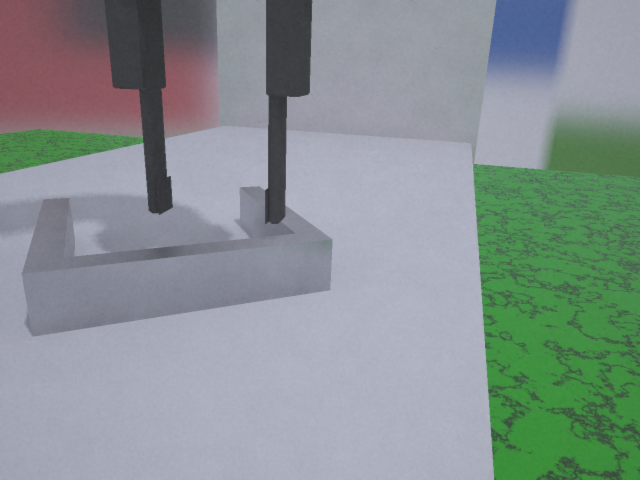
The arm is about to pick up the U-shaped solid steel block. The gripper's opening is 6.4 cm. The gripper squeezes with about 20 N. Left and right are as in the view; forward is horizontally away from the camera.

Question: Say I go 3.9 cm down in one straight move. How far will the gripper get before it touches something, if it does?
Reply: About 1.2 cm
